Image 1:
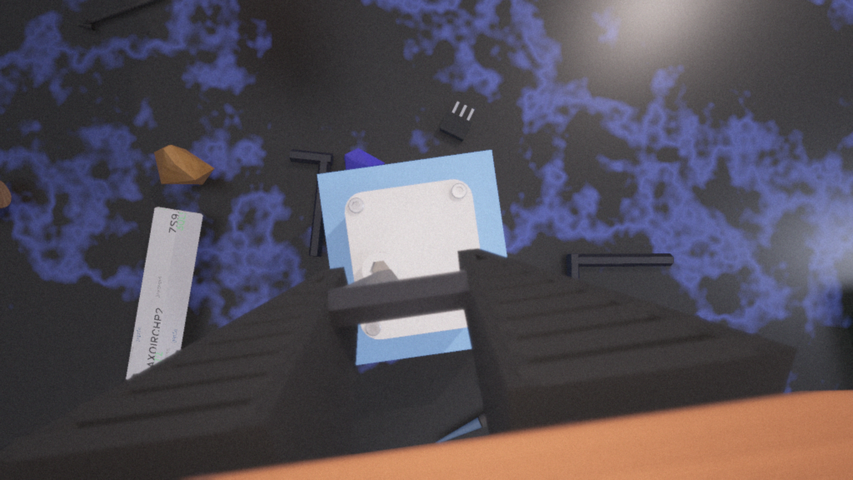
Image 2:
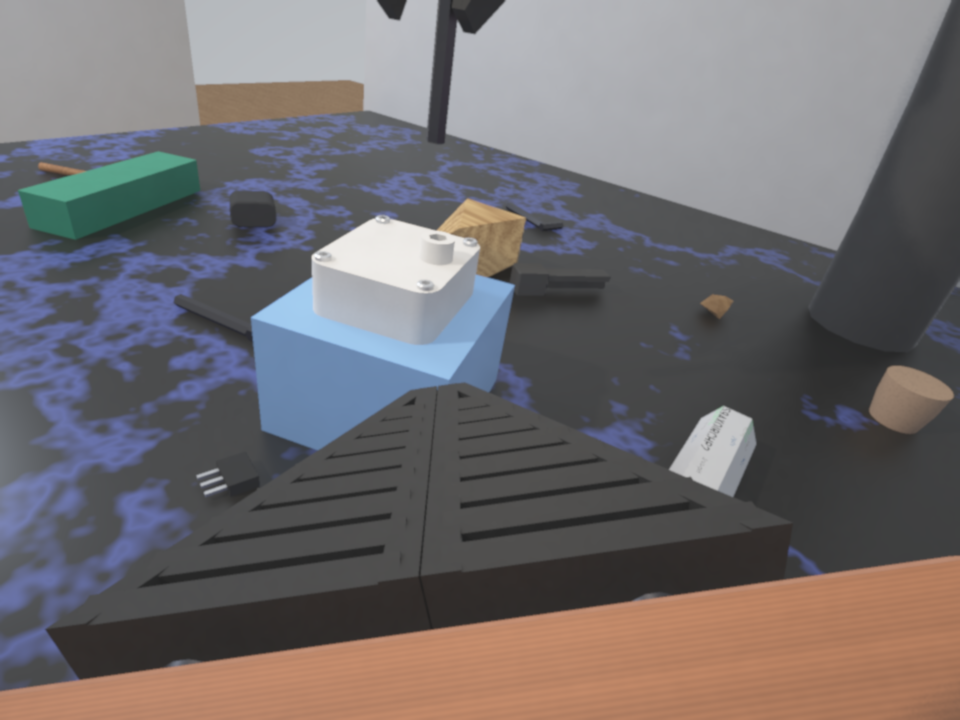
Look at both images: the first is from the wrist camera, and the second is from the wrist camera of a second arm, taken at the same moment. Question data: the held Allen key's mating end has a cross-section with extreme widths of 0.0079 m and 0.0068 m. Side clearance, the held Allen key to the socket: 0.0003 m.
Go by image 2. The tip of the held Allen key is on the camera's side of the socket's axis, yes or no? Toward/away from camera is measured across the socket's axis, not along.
No
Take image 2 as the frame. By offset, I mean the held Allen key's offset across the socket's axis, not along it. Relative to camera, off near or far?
Far
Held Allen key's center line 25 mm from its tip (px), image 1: (377, 287)
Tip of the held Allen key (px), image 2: (435, 142)
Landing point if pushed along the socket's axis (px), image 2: (426, 232)
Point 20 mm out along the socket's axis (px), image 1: (373, 272)
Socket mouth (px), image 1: (379, 270)
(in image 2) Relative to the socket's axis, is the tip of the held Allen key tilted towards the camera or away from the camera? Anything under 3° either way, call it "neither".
neither
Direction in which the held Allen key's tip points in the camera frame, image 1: [0.00, 0.02, 1.00]
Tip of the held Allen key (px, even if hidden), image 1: (386, 280)
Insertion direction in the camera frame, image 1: [0.00, 0.02, 1.00]
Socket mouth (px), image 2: (438, 237)
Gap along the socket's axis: 36.7 mm
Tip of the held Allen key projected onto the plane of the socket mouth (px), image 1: (395, 273)
